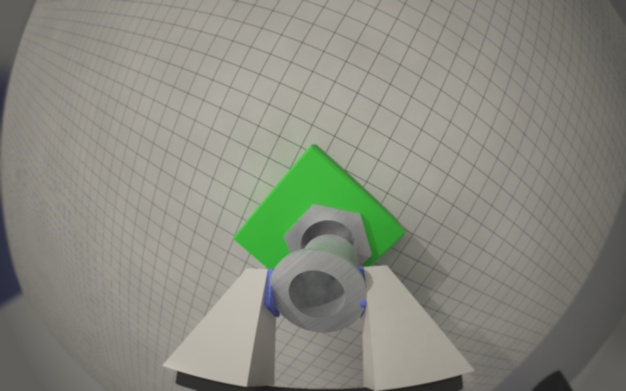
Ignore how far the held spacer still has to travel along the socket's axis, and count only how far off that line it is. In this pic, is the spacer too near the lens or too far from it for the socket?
Too far

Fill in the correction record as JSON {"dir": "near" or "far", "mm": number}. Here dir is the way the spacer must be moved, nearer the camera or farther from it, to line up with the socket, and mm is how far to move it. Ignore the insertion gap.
{"dir": "near", "mm": 3.0}

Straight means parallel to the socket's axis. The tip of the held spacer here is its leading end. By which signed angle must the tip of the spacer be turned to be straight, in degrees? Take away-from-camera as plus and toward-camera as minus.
-3°

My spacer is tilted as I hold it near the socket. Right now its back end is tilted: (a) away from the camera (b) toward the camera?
b

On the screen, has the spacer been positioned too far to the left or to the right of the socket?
It has been positioned too far to the right.

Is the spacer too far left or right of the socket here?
right

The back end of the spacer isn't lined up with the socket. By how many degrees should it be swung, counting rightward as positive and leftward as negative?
+7°
